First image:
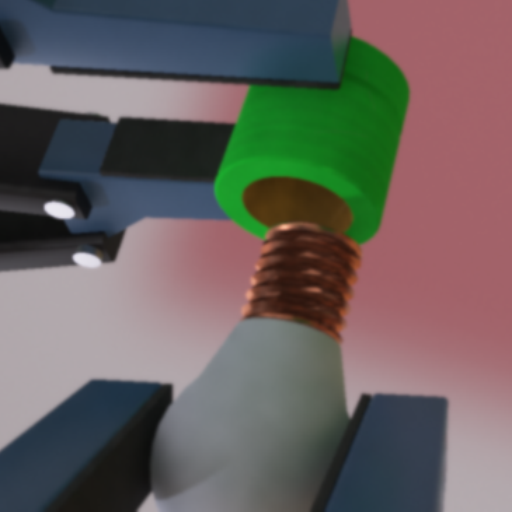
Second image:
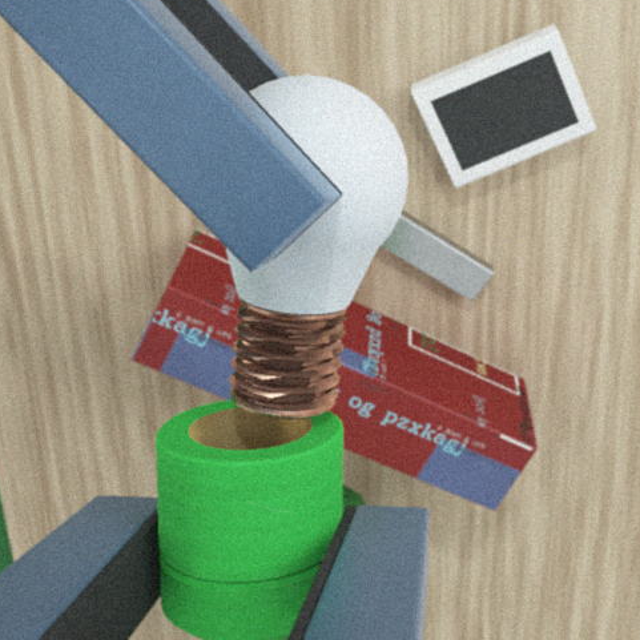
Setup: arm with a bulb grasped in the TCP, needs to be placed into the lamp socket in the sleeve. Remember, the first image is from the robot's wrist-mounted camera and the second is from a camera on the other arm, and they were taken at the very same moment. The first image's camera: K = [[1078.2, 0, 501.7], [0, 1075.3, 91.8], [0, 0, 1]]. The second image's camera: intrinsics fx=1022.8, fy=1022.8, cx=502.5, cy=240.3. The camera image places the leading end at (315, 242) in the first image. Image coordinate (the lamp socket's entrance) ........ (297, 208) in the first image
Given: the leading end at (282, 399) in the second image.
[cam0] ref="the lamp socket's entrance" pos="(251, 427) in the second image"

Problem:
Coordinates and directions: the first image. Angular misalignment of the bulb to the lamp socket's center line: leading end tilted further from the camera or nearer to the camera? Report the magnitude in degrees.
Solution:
nearer, 7 degrees
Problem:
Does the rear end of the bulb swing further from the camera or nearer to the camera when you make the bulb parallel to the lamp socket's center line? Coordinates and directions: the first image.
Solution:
nearer
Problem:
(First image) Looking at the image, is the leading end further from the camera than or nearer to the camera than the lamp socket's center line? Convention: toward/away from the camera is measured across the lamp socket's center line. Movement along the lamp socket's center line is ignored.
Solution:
further
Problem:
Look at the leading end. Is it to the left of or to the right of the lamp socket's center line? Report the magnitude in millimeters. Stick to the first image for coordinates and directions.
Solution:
right, 3.6 mm
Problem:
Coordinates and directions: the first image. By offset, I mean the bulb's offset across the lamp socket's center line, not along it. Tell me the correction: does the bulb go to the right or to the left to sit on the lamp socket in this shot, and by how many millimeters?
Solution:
To the left, 3.6 millimeters
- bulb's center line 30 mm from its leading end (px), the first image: (254, 463)
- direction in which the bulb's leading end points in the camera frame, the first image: [0.16, -0.83, 0.53]
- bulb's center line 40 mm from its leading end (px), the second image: (317, 91)
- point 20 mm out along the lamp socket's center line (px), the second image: (249, 273)
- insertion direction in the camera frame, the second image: [-0.03, 0.98, 0.18]
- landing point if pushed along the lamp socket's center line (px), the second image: (283, 420)
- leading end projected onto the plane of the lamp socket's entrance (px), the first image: (320, 224)
